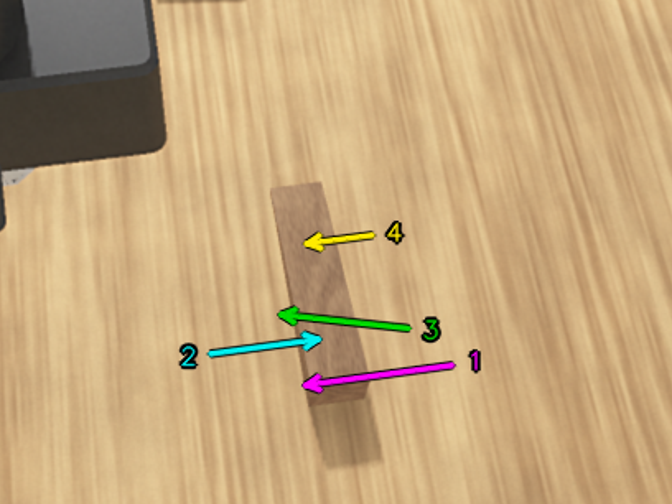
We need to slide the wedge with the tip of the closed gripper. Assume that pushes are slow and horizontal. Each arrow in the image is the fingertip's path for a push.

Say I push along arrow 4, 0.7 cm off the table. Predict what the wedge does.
It slides, and turns counterclockwise by about 20° (seen from above).
